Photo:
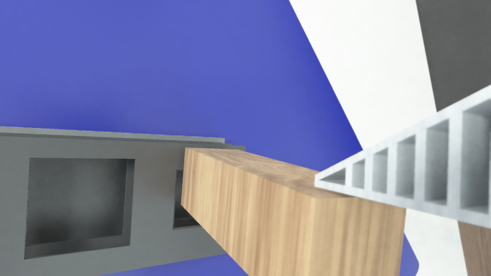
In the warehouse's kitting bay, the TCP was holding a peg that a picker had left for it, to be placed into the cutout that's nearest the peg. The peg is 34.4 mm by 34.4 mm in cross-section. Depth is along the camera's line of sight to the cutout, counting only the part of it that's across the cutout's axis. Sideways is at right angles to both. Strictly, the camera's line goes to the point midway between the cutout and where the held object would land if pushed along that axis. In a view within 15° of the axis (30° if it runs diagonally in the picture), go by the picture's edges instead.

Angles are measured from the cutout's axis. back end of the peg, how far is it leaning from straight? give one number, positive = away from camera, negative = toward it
-5°

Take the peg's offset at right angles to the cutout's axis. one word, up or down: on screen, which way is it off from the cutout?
up

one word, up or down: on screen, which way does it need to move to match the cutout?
down

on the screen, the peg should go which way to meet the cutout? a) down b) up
a

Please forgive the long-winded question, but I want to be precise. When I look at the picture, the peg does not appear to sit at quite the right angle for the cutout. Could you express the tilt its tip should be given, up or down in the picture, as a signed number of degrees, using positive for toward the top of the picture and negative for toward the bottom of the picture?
-4°
